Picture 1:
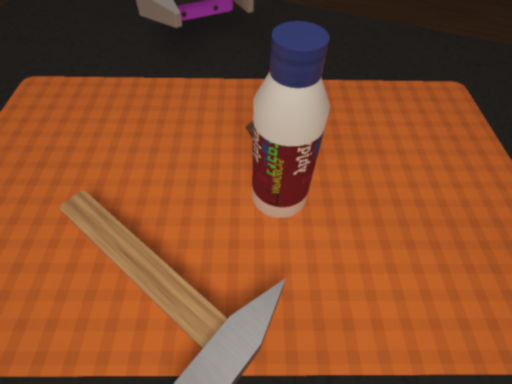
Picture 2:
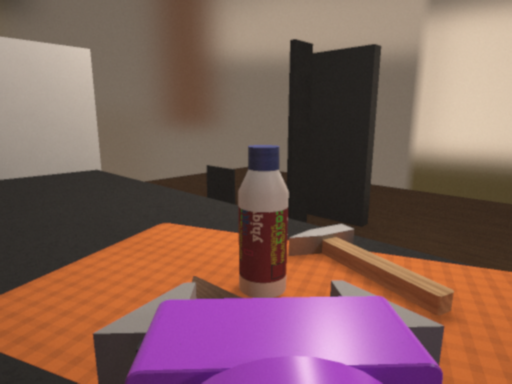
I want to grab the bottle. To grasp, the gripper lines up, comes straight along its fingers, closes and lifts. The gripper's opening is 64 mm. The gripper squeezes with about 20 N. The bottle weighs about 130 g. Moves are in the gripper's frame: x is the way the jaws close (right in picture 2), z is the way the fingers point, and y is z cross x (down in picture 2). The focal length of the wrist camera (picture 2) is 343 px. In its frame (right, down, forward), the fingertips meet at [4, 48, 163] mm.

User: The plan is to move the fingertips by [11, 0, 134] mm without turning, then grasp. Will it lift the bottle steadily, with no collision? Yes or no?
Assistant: No

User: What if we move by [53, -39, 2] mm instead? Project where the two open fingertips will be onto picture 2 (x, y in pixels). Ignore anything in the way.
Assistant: [310, 213] and [446, 211]
